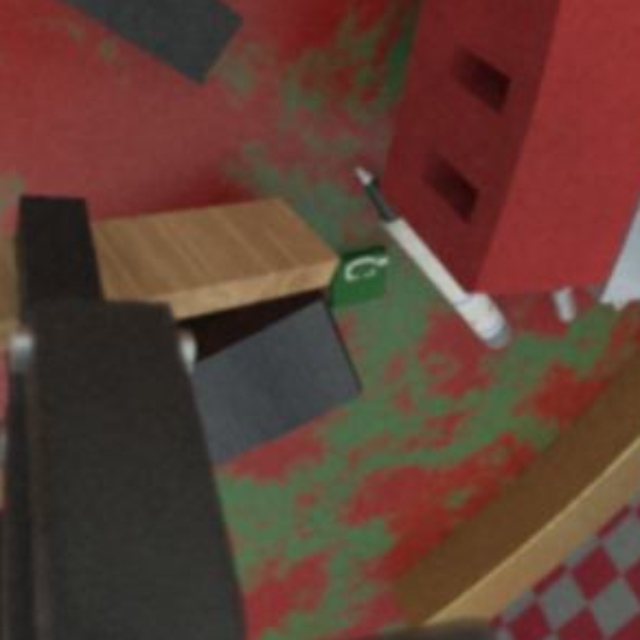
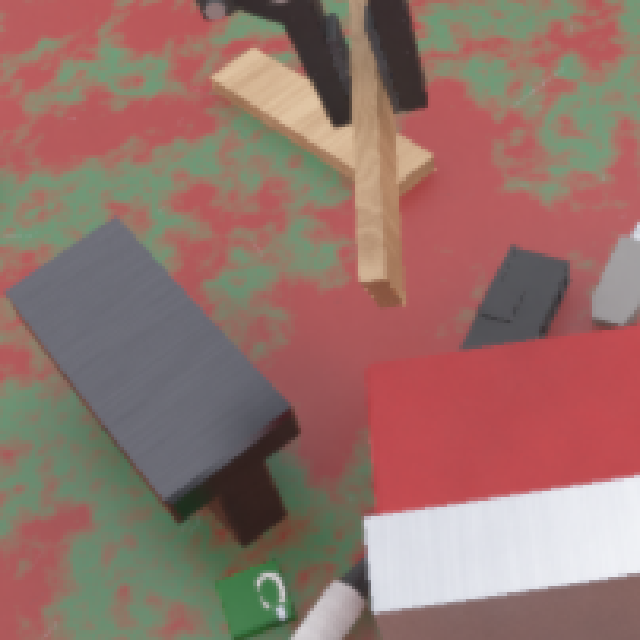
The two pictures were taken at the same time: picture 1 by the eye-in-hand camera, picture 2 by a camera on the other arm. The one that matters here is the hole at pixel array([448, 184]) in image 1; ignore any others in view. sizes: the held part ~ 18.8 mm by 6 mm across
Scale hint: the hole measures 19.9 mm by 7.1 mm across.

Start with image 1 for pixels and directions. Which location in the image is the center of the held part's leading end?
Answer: [304, 239]
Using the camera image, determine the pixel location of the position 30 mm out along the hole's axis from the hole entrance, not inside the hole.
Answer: [315, 181]
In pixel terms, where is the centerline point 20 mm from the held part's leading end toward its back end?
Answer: [220, 255]
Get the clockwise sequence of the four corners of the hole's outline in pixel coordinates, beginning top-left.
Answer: [430, 145], [479, 191], [468, 225], [421, 177]
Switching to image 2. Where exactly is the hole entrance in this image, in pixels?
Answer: [445, 406]
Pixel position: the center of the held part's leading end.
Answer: [383, 294]
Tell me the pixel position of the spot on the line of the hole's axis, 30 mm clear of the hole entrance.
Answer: [432, 297]
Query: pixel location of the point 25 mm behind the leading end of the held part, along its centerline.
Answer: [377, 192]
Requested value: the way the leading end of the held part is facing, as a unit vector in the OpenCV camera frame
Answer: [0.11, 0.96, -0.25]
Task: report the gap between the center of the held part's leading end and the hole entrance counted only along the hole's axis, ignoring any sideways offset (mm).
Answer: 31
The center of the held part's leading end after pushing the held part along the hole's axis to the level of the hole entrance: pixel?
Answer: [393, 406]
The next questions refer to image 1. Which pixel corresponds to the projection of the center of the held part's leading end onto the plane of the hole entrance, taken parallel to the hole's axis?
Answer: [439, 238]
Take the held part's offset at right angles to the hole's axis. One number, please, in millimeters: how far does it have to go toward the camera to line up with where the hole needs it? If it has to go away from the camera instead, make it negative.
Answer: +3 mm
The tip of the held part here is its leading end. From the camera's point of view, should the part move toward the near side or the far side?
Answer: Toward the near side.
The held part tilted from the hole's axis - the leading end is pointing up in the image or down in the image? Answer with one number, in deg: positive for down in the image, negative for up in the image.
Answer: -7
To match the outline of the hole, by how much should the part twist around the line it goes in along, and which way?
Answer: Anticlockwise, 7°.
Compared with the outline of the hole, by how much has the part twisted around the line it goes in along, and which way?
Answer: Clockwise, 7°.
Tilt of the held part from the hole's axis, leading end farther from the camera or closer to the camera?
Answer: Farther
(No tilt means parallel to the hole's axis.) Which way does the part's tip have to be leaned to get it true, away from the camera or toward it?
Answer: Toward
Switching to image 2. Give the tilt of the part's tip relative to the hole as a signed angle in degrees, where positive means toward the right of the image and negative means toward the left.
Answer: -2°
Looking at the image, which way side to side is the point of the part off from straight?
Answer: Left
